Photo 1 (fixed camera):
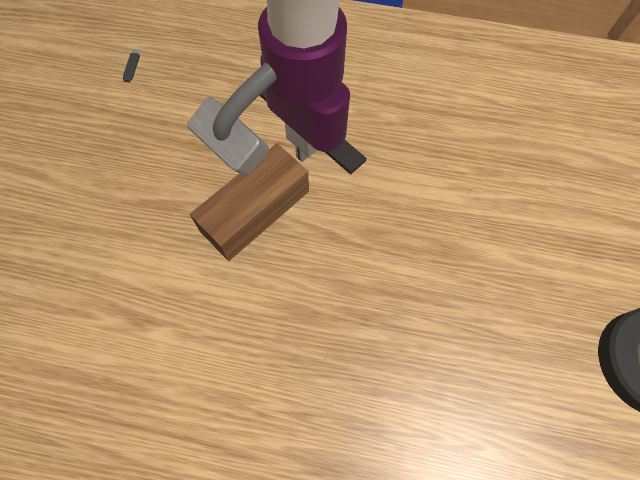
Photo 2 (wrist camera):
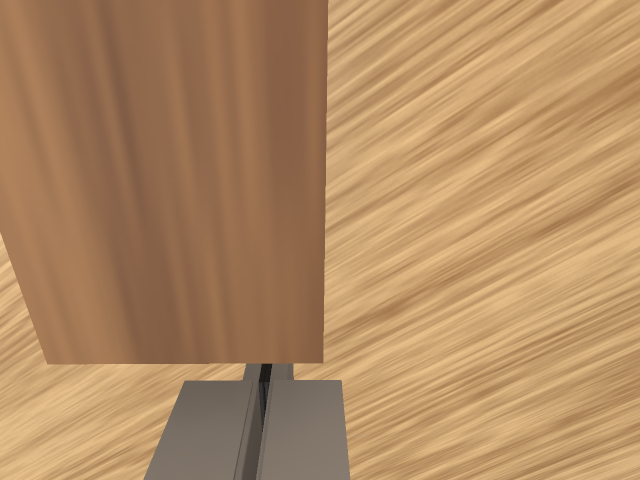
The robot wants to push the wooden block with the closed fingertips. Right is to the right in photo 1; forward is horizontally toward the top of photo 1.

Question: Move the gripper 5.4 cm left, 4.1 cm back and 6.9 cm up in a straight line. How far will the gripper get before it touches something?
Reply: About 2.2 cm
